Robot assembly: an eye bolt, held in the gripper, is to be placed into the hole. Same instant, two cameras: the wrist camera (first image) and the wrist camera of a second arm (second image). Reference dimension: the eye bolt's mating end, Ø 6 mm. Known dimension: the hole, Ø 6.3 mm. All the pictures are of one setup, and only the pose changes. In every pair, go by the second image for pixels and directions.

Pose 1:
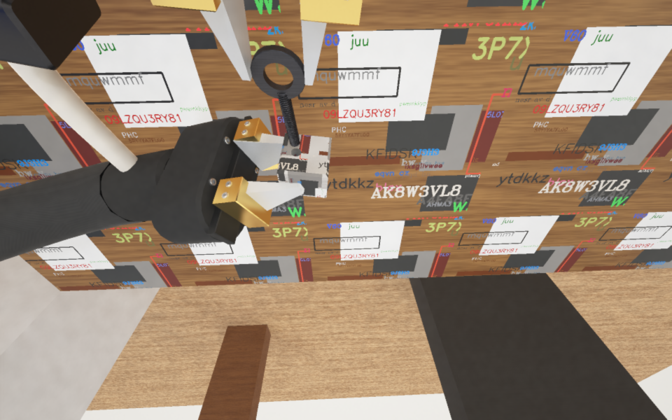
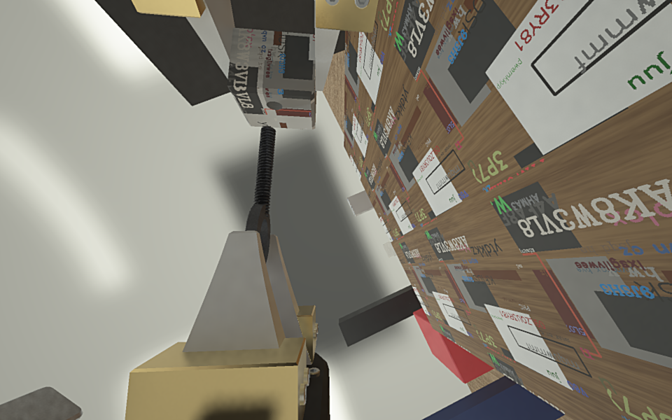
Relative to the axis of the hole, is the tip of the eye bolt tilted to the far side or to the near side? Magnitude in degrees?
far side, 6°

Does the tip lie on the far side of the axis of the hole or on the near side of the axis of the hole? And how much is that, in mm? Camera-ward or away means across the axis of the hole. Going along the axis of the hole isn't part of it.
far side, 0.7 mm

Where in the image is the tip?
(268, 129)

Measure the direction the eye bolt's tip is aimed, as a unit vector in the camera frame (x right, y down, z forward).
[0.01, -0.96, 0.26]

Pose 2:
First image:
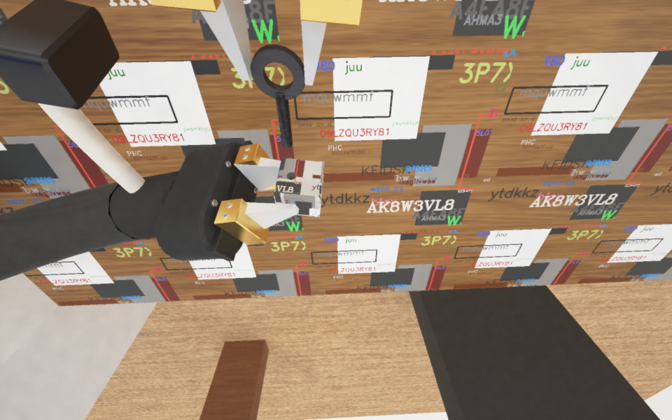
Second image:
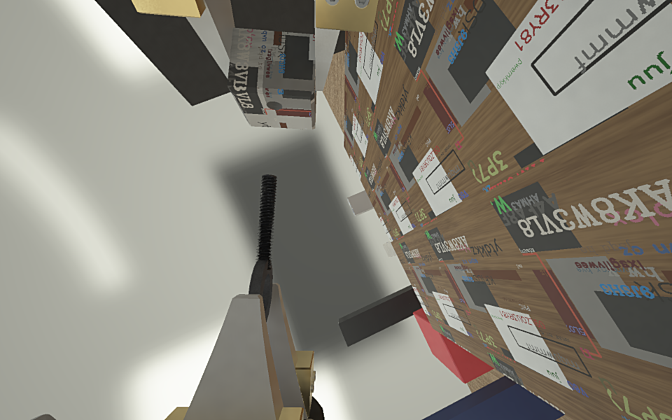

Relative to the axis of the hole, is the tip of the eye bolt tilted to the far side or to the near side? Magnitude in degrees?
0°

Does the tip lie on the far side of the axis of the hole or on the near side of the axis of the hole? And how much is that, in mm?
0.0 mm

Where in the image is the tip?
(269, 176)

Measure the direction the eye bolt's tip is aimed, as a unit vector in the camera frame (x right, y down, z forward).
[0.02, -0.99, 0.17]

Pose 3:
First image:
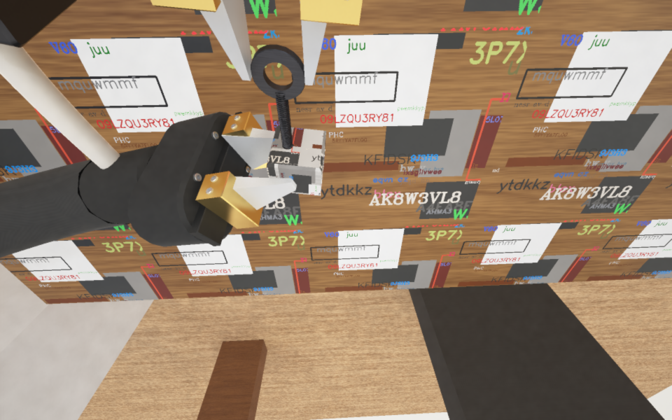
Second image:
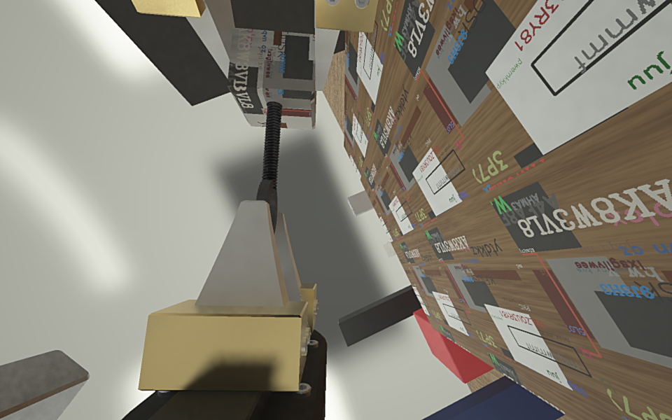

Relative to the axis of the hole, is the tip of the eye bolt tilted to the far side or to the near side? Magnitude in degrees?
0°

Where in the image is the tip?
(274, 106)

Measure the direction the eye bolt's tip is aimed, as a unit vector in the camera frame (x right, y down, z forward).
[0.02, -0.98, 0.17]

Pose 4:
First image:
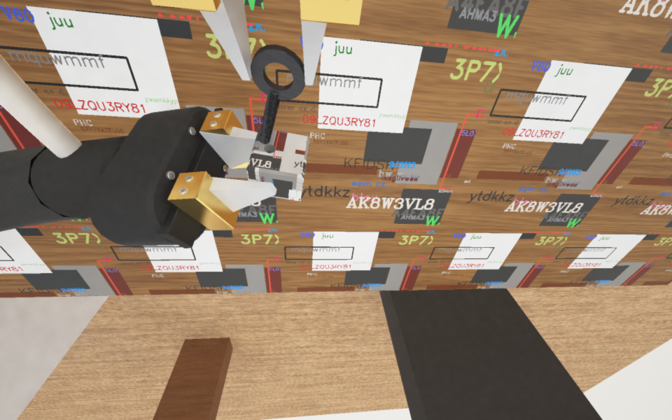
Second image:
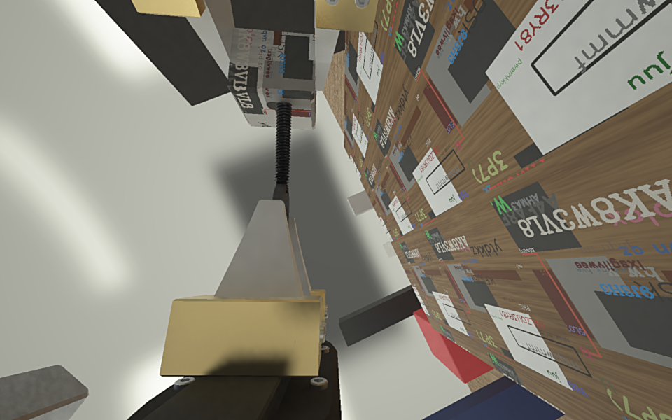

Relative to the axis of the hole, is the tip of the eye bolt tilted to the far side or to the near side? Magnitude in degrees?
near side, 11°

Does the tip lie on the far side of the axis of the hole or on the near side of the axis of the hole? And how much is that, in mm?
near side, 4.5 mm

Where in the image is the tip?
(284, 103)

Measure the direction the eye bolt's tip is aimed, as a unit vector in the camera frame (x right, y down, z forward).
[0.04, -1.00, -0.02]
